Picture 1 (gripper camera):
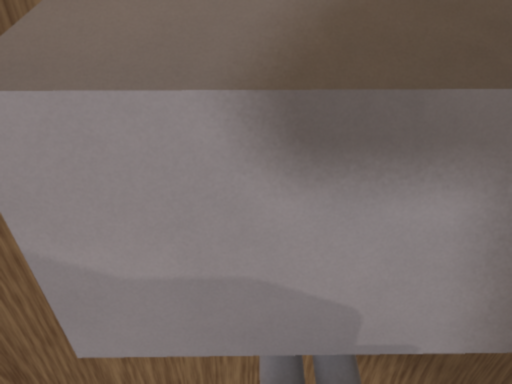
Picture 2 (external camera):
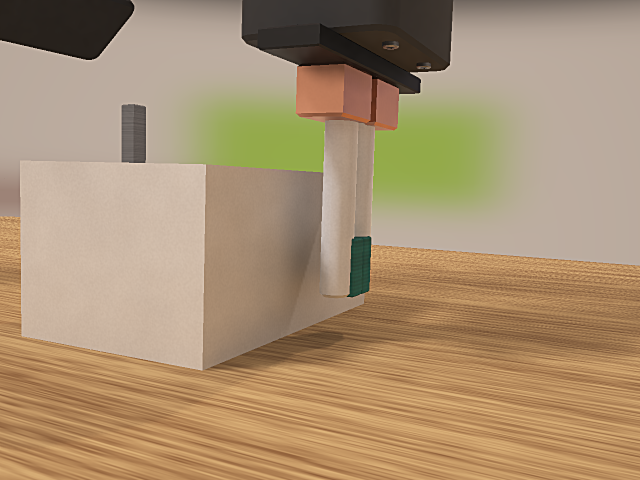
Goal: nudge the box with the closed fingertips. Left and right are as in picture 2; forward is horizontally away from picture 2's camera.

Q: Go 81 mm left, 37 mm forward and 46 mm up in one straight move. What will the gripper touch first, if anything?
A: The box
